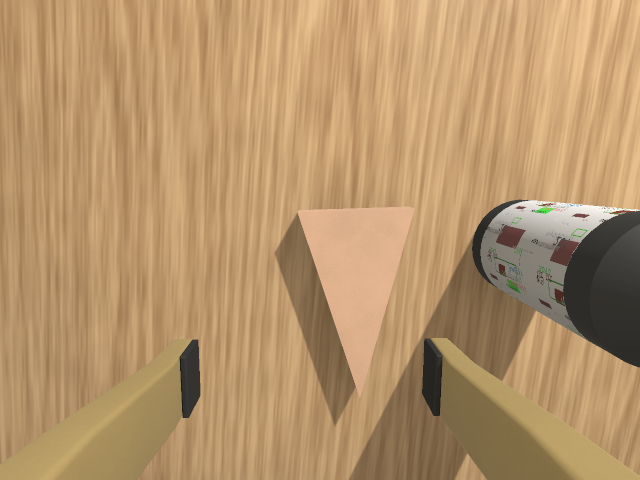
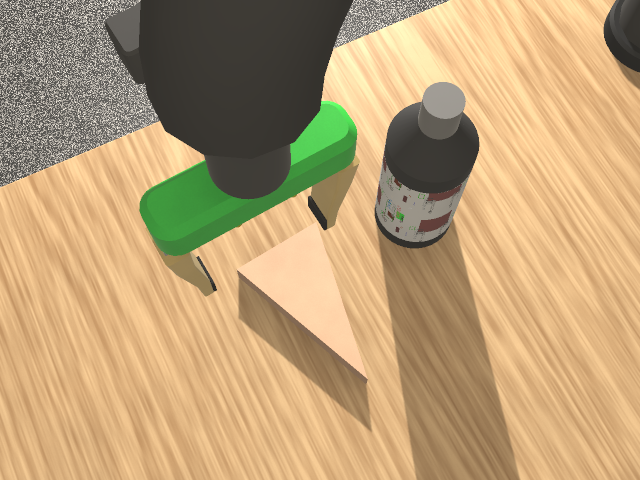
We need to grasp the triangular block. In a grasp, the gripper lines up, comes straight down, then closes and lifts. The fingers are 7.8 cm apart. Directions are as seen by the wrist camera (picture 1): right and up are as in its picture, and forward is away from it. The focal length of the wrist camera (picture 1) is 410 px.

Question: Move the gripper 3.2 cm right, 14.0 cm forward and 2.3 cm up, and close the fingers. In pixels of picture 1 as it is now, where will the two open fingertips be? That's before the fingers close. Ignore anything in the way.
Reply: (305, 271) and (417, 271)

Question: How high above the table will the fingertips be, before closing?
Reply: 1.0 cm

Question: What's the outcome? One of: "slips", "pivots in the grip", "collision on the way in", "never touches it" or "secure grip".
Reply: secure grip
